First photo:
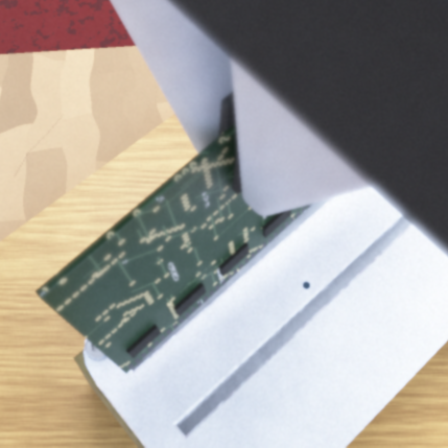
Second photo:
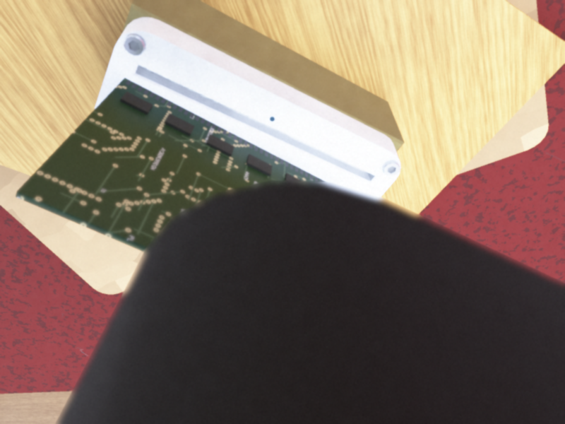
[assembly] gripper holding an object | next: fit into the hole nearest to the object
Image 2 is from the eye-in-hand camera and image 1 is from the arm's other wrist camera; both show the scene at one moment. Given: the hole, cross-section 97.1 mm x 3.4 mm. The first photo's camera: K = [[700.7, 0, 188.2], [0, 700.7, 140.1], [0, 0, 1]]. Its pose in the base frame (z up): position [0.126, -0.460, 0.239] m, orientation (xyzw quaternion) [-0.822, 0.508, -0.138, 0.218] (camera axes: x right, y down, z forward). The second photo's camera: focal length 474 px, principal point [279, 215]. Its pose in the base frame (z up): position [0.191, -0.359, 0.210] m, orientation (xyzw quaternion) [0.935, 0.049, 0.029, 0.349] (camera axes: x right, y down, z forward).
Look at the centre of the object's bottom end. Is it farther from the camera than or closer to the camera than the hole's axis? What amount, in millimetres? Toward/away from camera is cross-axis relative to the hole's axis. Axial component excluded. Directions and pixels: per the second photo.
0.0 mm

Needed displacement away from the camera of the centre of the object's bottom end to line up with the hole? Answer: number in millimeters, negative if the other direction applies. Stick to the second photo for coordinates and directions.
0.0

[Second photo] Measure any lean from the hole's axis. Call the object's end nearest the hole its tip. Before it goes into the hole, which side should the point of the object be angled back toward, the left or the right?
It should be angled back toward the left.

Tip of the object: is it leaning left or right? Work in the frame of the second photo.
Right.

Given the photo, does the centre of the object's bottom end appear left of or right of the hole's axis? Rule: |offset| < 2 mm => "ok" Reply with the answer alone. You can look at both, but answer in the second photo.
left

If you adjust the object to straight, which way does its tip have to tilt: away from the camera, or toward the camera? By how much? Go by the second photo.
Toward the camera, 6 degrees

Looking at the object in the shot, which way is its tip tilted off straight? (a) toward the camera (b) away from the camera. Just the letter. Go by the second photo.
b
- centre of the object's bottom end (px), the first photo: [266, 241]
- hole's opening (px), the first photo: [267, 245]
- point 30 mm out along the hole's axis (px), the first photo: [280, 199]
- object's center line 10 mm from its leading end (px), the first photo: [266, 227]
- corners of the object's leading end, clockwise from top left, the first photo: [130, 361], [384, 130], [389, 134], [134, 366]
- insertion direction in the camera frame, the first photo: [-0.01, 0.50, 0.87]
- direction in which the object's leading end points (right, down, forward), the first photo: [0.11, 0.46, 0.88]
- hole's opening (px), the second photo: [265, 129]
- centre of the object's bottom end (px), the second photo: [254, 146]
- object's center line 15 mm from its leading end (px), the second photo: [250, 168]
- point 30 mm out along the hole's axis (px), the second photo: [265, 178]
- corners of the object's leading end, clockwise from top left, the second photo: [132, 80], [364, 201], [362, 204], [130, 85]
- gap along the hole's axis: 11.6 mm
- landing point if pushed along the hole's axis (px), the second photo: [255, 129]
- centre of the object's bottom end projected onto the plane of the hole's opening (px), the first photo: [262, 257]

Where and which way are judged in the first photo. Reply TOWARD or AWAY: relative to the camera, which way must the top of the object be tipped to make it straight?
AWAY

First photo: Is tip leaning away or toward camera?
away

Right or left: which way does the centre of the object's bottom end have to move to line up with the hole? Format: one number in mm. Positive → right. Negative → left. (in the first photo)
0.3
